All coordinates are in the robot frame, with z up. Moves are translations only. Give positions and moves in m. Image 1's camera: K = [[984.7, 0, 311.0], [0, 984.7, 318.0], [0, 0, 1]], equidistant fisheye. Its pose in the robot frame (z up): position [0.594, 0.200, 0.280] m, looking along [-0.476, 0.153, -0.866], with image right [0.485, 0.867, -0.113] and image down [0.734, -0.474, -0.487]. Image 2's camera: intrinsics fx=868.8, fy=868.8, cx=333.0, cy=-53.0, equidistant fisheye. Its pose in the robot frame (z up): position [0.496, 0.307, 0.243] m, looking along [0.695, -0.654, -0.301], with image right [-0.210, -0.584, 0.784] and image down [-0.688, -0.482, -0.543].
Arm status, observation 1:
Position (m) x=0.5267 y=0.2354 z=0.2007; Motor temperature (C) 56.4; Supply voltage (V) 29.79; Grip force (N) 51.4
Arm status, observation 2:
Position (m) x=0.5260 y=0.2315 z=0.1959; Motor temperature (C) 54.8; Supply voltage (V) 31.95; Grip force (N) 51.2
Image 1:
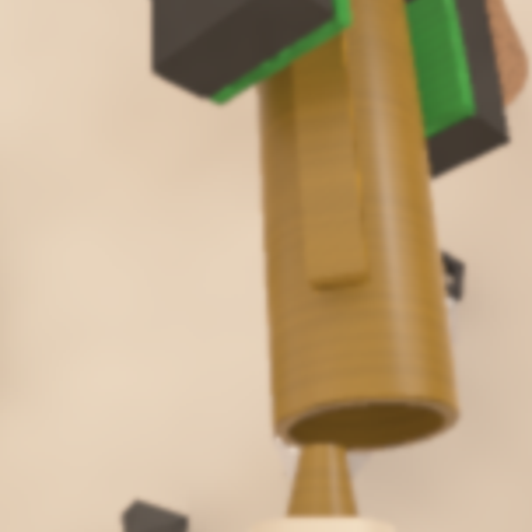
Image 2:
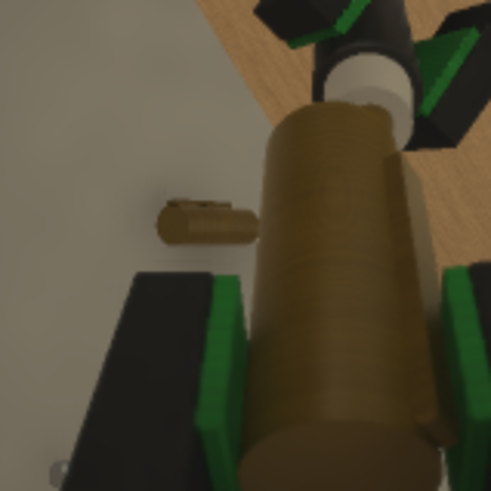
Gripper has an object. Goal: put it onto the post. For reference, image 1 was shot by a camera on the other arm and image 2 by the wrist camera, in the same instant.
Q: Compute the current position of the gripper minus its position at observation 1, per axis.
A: x=-0.0007 y=-0.0039 z=-0.0048
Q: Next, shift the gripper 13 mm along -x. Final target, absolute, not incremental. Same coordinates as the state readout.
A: x=0.5130 y=0.2315 z=0.1959
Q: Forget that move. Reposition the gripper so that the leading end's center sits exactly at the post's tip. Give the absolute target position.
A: x=0.5272 y=0.2262 z=0.1997
